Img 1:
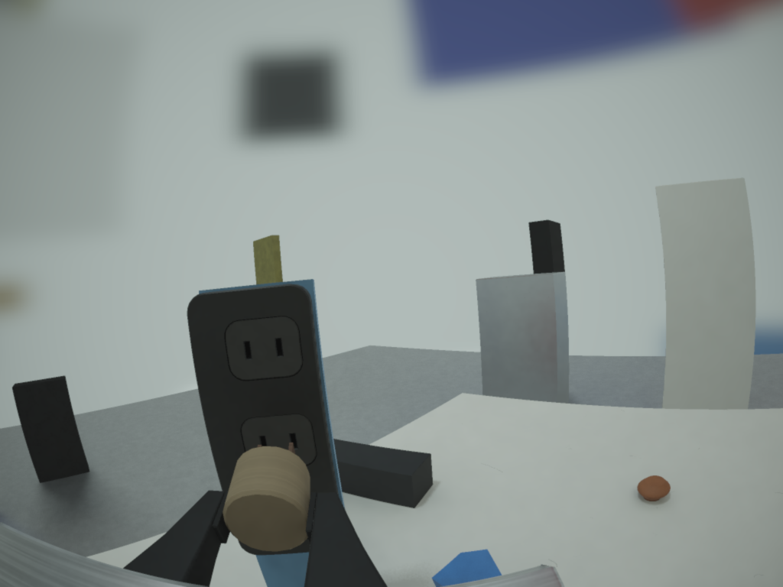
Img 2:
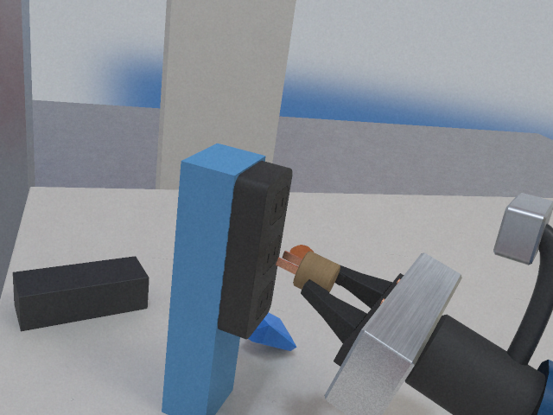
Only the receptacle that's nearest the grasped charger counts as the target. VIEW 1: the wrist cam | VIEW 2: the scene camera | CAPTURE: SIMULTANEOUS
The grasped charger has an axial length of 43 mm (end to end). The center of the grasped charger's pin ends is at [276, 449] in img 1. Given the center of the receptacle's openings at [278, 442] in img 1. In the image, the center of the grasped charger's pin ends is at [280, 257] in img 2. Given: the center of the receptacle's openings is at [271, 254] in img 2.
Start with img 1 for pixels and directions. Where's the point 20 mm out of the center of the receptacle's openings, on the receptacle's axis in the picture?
[273, 464]
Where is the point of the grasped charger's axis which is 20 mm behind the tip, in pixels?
[272, 480]
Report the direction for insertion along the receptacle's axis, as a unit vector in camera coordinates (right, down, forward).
[-0.19, -0.02, 0.98]
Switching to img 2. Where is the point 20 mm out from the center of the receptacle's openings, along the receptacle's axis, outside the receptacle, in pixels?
[296, 262]
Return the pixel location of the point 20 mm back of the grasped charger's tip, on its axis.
[304, 269]
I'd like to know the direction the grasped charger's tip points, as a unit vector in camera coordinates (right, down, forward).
[-0.88, -0.41, 0.24]
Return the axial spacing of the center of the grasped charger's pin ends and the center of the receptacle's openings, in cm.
0.7
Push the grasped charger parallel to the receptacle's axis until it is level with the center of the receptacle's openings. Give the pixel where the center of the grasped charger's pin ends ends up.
[271, 254]
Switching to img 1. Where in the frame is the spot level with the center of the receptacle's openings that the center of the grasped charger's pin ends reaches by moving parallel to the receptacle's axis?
[278, 442]
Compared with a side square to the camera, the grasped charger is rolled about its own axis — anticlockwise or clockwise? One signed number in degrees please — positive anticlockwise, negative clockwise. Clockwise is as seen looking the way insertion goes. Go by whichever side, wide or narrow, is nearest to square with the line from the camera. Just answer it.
18
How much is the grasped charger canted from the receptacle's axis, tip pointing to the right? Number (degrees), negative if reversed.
-2
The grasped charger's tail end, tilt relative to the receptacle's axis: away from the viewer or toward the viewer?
away
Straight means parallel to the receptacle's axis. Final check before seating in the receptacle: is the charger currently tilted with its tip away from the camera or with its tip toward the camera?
It is tilted with its tip 9° toward the camera.
